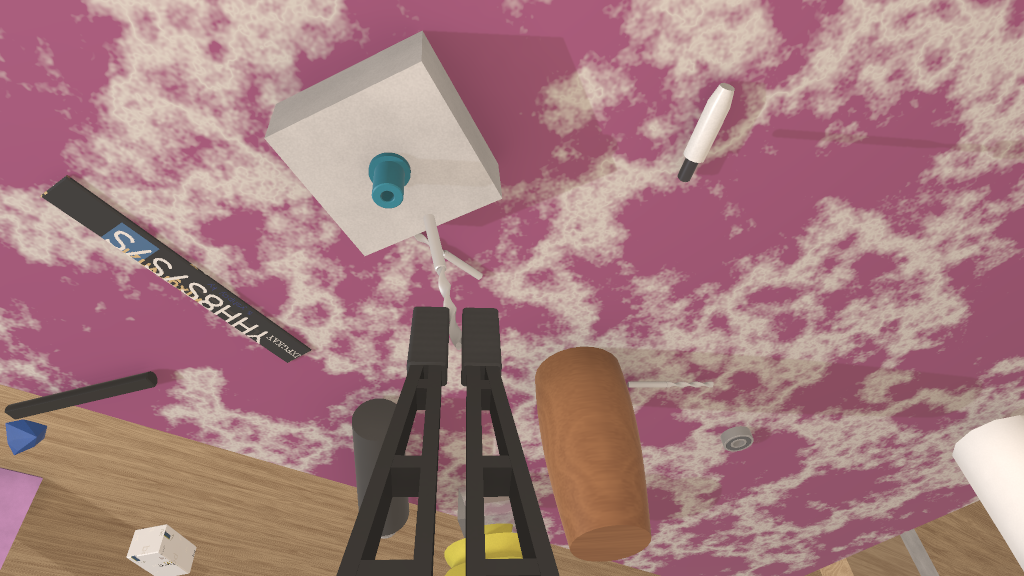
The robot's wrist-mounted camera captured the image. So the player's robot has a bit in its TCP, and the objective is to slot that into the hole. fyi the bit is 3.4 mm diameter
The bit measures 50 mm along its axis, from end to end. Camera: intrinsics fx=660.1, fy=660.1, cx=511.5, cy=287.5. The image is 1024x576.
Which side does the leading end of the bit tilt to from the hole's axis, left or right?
Left
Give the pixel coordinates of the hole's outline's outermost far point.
(387, 202)
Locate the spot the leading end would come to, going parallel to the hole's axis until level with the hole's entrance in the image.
(429, 174)
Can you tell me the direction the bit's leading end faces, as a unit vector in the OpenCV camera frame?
[-0.23, -0.73, 0.64]
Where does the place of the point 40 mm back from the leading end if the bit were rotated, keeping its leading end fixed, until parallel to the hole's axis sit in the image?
(427, 313)
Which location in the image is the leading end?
(428, 217)
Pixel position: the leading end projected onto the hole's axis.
(384, 239)
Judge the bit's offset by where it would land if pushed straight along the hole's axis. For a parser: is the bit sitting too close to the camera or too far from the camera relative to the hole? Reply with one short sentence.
It is too close to the camera.
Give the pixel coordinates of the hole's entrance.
(387, 196)
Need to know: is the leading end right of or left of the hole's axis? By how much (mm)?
Right, 13.2 mm
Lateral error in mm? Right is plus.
13.2 mm
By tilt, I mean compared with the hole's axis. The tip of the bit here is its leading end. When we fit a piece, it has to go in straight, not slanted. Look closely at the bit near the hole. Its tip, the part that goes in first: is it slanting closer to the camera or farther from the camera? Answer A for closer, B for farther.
A
